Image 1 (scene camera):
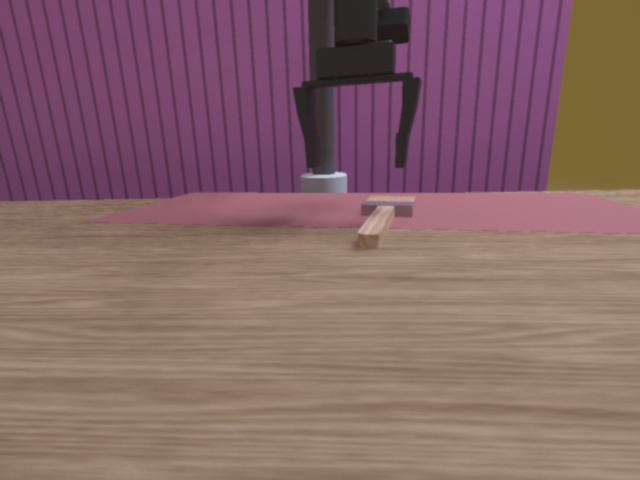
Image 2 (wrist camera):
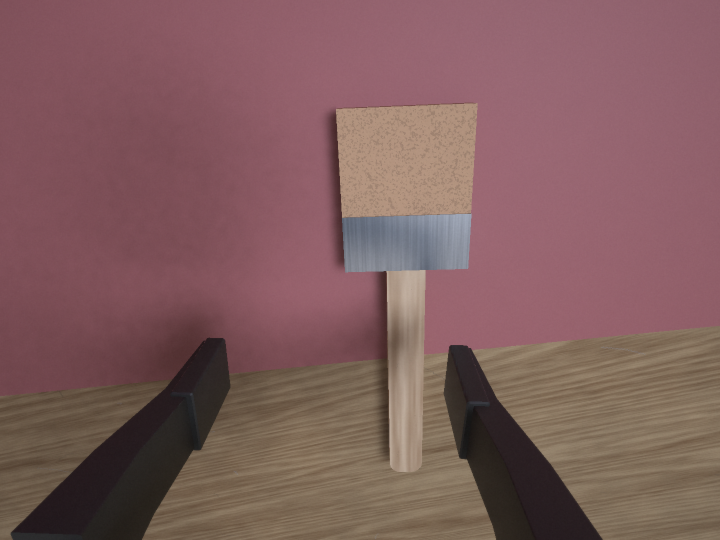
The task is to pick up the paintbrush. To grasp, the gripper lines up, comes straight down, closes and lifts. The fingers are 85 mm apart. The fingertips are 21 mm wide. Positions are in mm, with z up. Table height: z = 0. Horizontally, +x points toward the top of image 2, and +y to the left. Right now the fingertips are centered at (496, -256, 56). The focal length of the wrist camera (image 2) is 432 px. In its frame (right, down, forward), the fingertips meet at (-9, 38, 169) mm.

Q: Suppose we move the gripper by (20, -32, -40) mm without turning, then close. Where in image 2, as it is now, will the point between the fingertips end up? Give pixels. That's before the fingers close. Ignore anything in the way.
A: (411, 278)

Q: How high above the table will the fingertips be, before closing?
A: 16 mm

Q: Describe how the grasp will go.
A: The fingers miss it, and close on air.

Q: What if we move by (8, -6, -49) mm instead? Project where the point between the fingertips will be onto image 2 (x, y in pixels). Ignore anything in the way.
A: (355, 293)

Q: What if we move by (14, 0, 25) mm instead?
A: (330, 377)

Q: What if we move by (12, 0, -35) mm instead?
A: (341, 299)

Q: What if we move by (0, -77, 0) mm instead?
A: (535, 369)

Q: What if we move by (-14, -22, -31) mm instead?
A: (390, 354)

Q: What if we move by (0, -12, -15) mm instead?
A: (368, 345)
